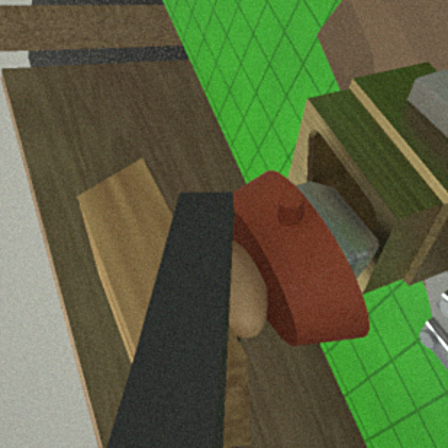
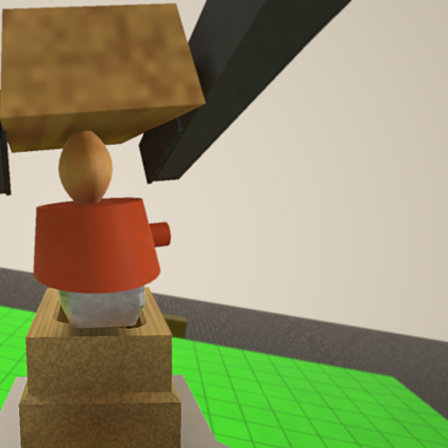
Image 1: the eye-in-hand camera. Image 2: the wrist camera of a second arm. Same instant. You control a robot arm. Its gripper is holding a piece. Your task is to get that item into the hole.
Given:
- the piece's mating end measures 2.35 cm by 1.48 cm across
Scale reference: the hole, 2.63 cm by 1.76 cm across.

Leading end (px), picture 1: (351, 231)
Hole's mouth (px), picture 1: (334, 196)
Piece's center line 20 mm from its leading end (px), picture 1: (265, 263)
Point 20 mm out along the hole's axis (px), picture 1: (252, 221)
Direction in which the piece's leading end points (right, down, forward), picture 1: [0.90, -0.29, 0.34]
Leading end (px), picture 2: (97, 314)
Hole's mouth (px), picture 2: (98, 307)
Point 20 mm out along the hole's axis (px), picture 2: (96, 218)
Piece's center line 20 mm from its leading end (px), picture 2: (88, 216)
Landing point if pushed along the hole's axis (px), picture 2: (98, 321)
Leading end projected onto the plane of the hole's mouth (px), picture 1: (357, 229)

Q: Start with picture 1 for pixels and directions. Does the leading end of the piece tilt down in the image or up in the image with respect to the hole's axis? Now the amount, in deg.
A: 2° up

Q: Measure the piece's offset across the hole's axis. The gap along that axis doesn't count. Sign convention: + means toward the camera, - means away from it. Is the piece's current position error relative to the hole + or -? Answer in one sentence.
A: The error is +.

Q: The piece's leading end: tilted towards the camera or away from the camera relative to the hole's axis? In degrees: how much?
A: 4° towards

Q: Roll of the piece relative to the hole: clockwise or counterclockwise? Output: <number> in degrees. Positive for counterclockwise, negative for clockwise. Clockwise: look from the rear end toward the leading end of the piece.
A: 10

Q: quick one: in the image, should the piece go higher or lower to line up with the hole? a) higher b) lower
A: a

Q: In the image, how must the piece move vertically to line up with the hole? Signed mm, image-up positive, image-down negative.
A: +8.3 mm
